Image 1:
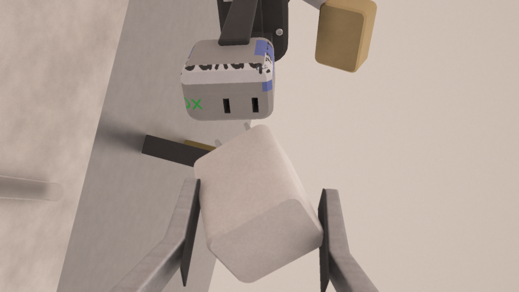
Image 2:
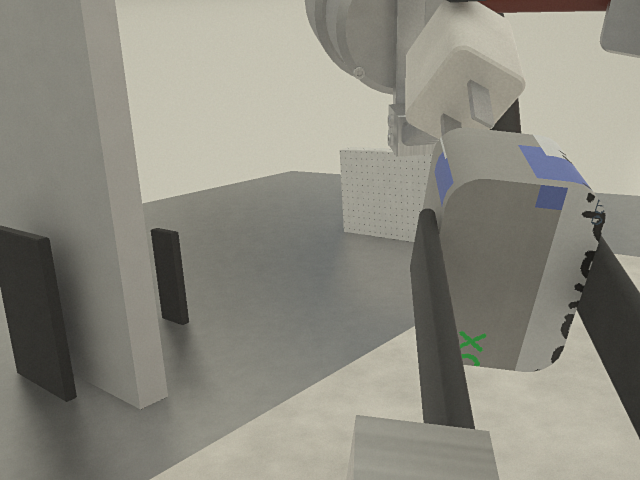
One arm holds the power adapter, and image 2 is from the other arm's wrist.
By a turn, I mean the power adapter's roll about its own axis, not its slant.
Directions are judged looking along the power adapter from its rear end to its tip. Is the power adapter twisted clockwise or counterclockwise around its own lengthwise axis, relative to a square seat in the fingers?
Counterclockwise

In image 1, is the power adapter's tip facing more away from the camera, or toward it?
Away

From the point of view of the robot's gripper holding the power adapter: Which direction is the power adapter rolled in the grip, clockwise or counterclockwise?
Counterclockwise

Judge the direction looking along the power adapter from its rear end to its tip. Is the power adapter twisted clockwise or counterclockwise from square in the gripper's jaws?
Counterclockwise

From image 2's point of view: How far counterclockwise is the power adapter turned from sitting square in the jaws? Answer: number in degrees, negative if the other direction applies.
-31

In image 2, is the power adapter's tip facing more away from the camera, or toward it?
Toward
